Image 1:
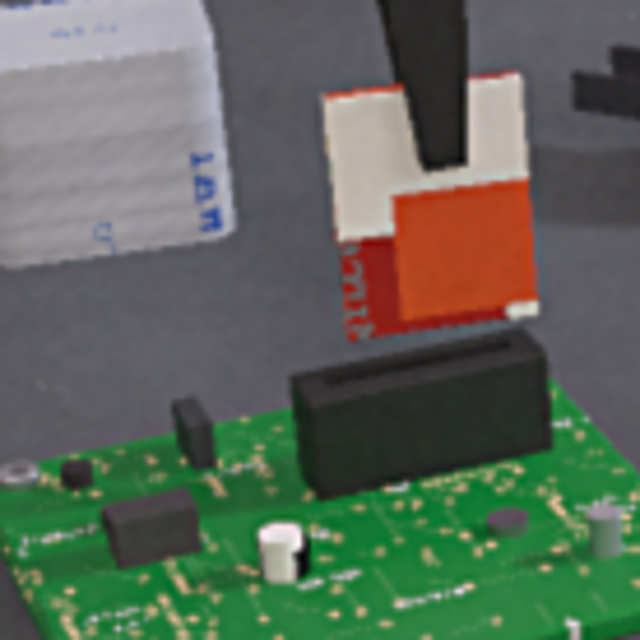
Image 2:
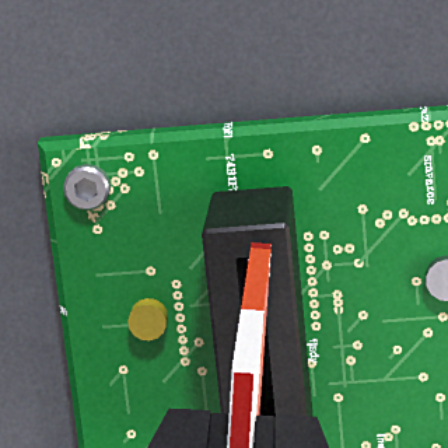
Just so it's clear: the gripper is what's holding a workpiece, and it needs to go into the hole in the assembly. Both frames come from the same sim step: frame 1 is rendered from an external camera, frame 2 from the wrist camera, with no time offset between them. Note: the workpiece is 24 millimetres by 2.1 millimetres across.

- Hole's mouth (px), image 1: [418, 363]
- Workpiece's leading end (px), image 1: [442, 325]
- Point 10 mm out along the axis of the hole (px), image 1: [411, 290]
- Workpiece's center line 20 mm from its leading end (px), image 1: [429, 177]
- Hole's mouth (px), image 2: [258, 361]
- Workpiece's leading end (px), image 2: [254, 347]
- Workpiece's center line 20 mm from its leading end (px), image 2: [243, 433]
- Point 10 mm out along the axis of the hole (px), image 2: [253, 400]
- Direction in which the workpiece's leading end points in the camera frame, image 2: [0.01, -0.25, 0.97]
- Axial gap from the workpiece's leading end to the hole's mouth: 4.5 mm
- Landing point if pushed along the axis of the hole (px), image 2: [256, 331]
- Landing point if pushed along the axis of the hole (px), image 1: [445, 357]
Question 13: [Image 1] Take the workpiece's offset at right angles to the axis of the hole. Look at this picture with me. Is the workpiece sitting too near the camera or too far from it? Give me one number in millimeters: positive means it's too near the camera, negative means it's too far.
-0.9 mm
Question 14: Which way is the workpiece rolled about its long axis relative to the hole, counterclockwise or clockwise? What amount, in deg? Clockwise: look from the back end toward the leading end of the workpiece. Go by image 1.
Clockwise, 9°
